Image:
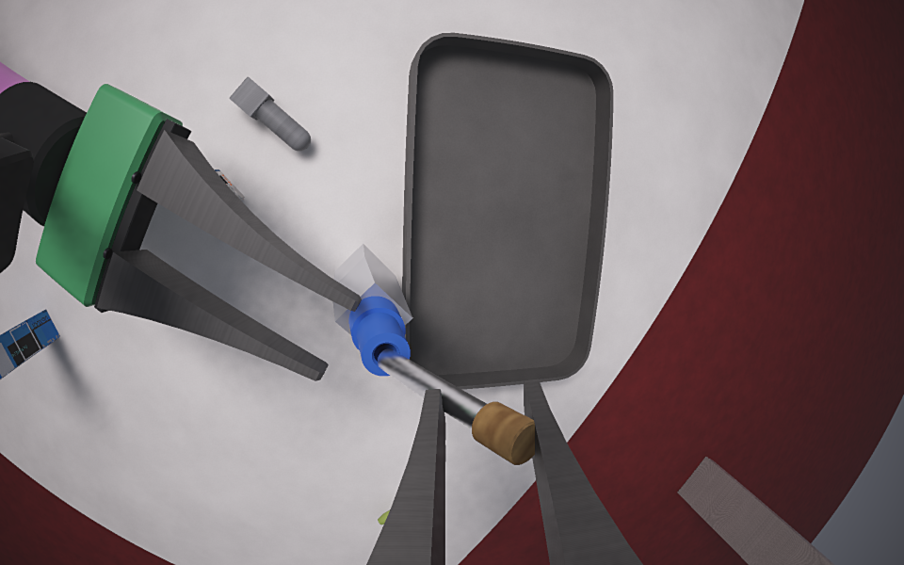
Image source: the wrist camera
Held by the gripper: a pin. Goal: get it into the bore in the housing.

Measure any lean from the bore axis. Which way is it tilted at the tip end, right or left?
left
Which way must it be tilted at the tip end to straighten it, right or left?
right
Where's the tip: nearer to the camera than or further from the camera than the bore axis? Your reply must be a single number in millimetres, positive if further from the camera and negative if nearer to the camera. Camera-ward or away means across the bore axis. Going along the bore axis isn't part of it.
1.0
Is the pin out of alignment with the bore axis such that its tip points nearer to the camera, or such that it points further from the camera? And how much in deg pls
further, 2°
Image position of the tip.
(387, 359)
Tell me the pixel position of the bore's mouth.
(386, 355)
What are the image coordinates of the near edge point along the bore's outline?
(382, 345)
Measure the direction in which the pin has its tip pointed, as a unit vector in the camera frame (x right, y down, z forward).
[-0.61, -0.17, 0.78]
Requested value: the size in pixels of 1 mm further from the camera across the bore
2.4
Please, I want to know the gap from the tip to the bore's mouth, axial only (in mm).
1.7 mm
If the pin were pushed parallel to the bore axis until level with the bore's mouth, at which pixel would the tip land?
(386, 357)
